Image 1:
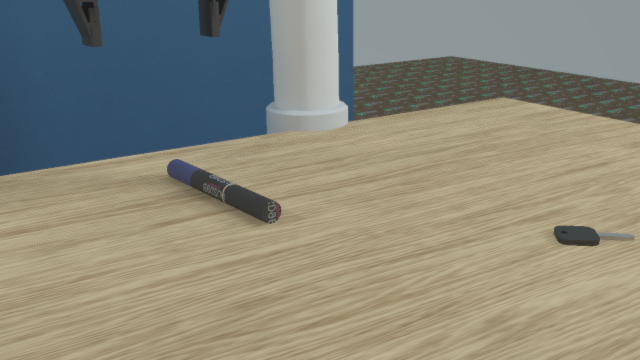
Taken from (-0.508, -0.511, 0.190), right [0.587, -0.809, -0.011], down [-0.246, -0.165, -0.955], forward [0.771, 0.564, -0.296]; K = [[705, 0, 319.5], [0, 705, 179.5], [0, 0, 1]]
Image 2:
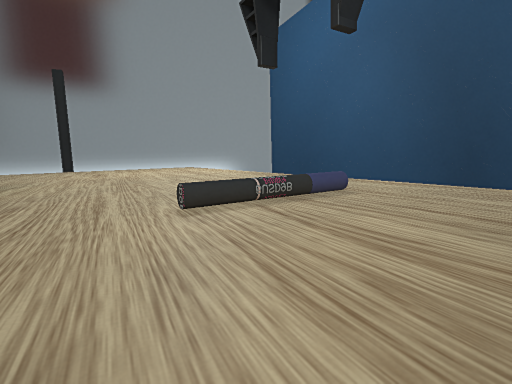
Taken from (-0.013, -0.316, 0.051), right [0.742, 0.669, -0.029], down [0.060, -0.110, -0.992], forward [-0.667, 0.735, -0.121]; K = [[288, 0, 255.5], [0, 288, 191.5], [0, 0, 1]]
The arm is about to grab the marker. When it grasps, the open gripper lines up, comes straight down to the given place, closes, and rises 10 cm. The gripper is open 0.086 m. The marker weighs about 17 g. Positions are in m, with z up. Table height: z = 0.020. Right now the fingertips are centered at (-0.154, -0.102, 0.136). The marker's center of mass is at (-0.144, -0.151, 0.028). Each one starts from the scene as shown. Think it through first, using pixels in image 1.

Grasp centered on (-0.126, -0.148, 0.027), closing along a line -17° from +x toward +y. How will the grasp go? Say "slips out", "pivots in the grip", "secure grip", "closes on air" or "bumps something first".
Open fingertips: (182, 193) and (279, 172)
Their height above the table: 0.007 m
Way in: clear.
The fingers overlap it by 0.009 m from their tips.
Width at the pads: 0.017 m
Once gripped, the pads press on it head-on.
Weight: about 17 g
Center of mass: (218, 188), 0.008 m horizontally from the middle of where it's gripped
The pads can hold that.
Answer: secure grip

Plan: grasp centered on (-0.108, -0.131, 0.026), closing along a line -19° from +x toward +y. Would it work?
Open fingertips: (183, 184) and (277, 166)
Their height above the table: 0.006 m
Way in: clear.
The fingers overlap it by 0.010 m from their tips.
Width at the pads: 0.019 m
Once gripped, the pads press on it head-on.
Weight: about 17 g
Center of mass: (218, 188), 0.030 m horizontally from the middle of where it's gripped
The pads can hold that.
Answer: Yes
